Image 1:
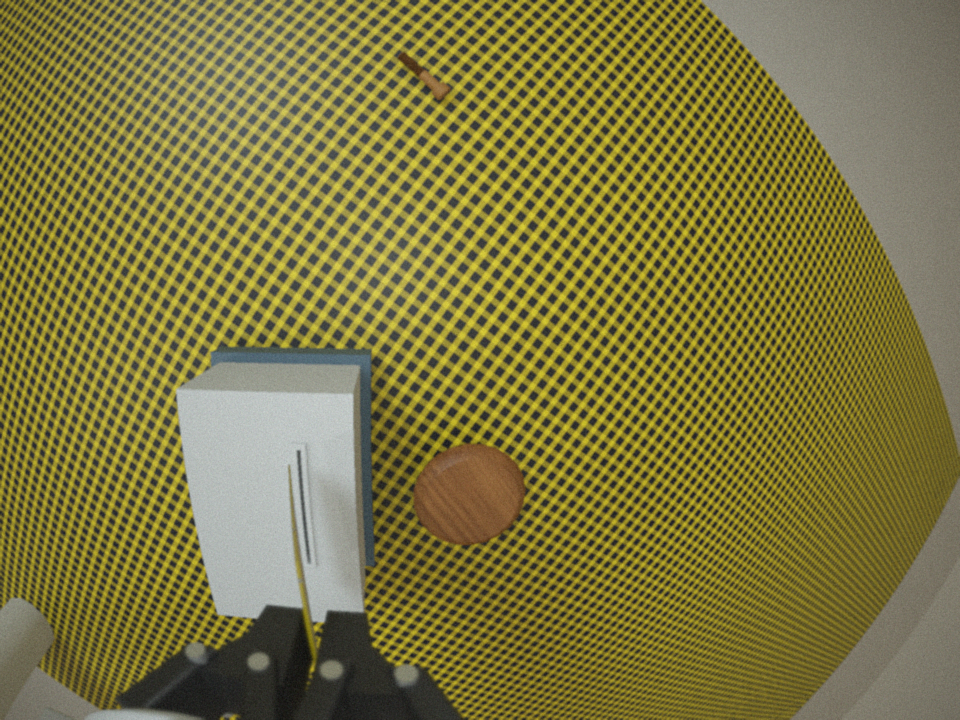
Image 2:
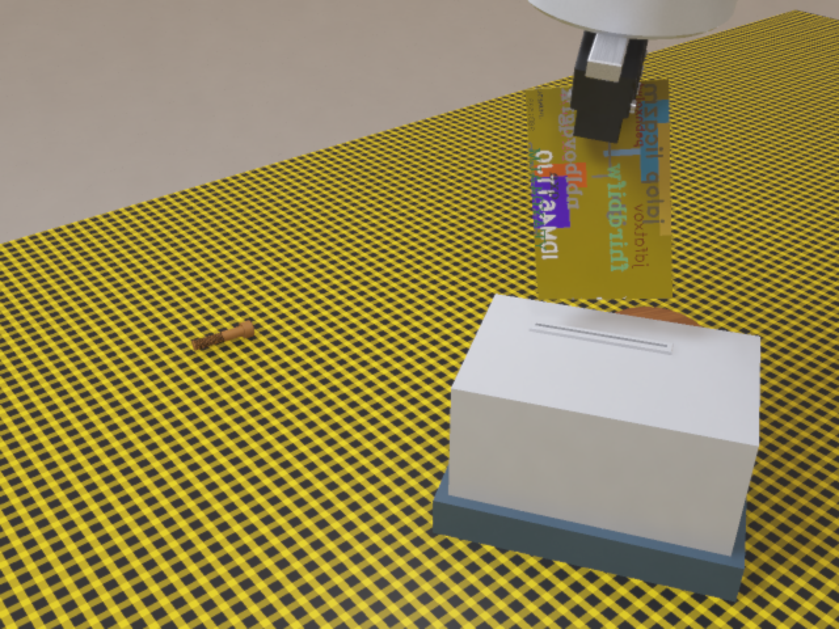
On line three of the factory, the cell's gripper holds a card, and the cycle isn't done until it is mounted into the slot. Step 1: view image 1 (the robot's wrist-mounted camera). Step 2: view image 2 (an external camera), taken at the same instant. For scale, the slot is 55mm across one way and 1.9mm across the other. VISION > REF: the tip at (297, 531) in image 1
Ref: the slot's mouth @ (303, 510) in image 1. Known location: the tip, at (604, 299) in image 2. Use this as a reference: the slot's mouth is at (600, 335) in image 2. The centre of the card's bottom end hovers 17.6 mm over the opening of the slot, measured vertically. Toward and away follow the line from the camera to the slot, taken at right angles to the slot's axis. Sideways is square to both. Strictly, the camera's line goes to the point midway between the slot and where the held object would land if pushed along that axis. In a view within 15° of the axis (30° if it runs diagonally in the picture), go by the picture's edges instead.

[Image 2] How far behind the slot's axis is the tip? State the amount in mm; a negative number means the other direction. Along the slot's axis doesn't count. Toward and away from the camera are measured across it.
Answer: 0.0
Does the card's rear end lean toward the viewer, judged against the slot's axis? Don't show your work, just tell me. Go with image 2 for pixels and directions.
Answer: No
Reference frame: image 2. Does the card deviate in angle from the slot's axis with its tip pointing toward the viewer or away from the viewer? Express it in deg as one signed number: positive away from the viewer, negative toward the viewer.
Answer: -13
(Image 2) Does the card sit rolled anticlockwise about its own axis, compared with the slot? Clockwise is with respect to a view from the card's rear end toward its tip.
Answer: Yes
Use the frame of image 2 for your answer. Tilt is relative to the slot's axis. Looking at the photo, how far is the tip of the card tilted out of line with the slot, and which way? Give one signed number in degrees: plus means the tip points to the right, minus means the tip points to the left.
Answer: 9°
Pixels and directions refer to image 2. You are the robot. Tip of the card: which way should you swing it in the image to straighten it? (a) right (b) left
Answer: b
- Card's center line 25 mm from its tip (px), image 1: (300, 558)
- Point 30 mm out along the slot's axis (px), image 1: (292, 550)
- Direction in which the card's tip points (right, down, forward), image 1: [-0.40, -0.02, 0.92]
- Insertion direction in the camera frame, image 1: [-0.20, -0.19, 0.96]
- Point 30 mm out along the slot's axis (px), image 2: (608, 272)
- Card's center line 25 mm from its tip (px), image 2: (601, 239)
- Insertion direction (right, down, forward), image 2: [0.00, 0.84, 0.54]
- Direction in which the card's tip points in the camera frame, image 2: [0.10, 0.95, 0.31]
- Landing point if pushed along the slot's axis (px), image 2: (599, 334)
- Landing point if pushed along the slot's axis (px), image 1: (303, 510)
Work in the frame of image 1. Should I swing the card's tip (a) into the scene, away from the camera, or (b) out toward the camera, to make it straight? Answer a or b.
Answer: b
